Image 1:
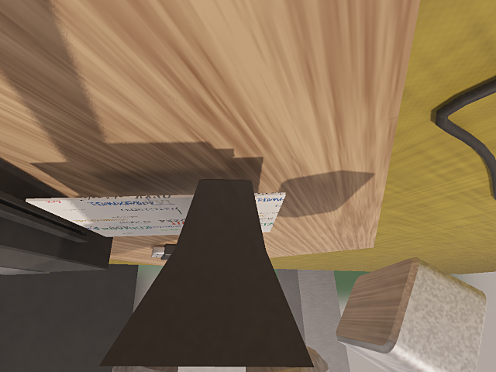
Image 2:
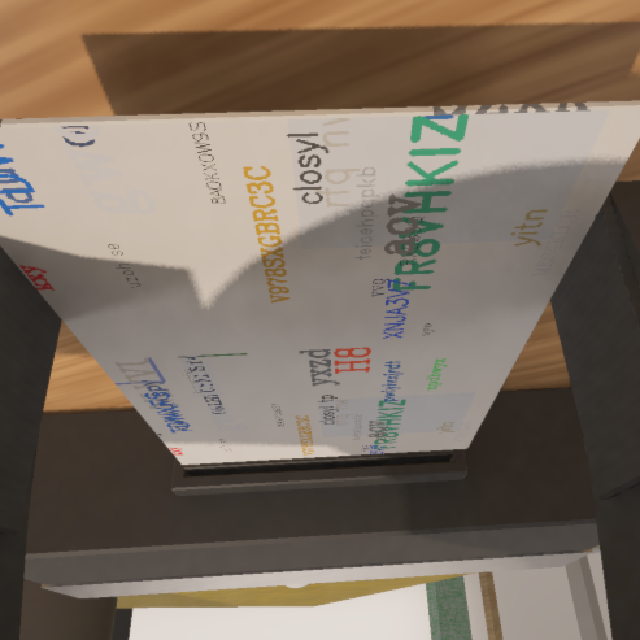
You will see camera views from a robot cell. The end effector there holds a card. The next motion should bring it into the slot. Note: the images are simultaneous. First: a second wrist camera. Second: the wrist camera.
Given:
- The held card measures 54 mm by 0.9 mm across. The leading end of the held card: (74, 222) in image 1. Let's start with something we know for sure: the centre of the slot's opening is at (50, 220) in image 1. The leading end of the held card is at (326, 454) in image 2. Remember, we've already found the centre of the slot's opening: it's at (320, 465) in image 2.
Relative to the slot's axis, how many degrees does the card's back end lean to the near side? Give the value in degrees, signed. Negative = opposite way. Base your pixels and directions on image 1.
0
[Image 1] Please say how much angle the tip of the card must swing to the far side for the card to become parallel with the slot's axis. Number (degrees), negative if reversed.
0
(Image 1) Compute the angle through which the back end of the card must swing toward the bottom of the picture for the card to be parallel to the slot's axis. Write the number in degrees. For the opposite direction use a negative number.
0
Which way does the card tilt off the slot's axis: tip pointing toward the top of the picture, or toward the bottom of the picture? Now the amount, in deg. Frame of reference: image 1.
0°
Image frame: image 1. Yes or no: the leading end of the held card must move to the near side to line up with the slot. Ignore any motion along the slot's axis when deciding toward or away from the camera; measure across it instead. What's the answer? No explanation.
yes
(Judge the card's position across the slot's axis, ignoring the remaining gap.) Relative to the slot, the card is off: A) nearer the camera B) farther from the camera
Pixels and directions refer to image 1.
B
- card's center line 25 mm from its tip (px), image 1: (134, 220)
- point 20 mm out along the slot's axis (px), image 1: (99, 218)
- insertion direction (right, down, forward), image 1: [-1.00, 0.03, -0.04]
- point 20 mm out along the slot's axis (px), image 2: (316, 433)
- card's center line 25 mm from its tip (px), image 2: (321, 408)
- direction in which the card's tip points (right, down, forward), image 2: [-0.02, 0.55, 0.84]
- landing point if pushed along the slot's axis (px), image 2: (327, 467)
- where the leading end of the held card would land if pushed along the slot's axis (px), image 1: (52, 222)
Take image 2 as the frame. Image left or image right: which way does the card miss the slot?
Image right
